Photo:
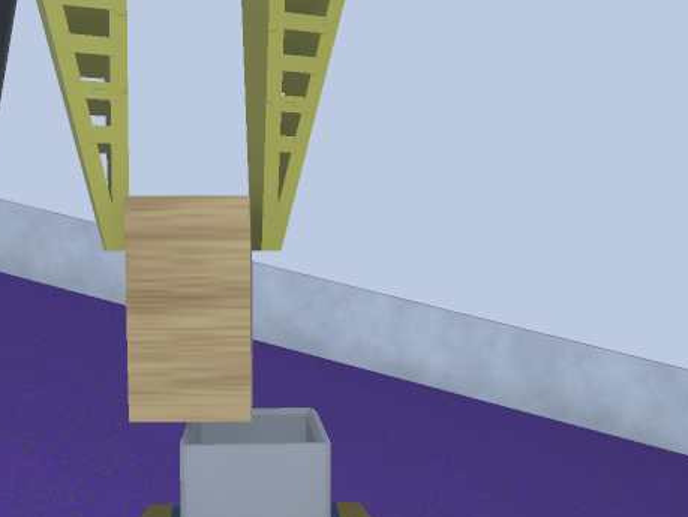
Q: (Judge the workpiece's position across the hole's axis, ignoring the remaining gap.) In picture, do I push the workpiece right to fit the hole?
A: Yes

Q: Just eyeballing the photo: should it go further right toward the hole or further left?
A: It should go further right.

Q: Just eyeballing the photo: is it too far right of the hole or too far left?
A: It's too far left.
